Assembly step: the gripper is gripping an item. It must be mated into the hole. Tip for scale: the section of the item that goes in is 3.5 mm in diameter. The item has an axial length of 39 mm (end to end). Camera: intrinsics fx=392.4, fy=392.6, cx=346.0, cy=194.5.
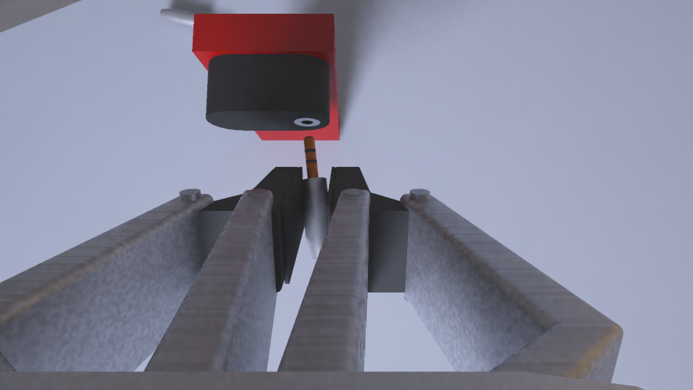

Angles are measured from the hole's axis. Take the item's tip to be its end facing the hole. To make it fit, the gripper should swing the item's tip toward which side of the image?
Right
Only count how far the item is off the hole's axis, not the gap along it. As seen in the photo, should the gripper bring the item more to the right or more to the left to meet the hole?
It should bring it more to the left.
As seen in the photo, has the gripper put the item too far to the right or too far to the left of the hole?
It has put it too far to the right.
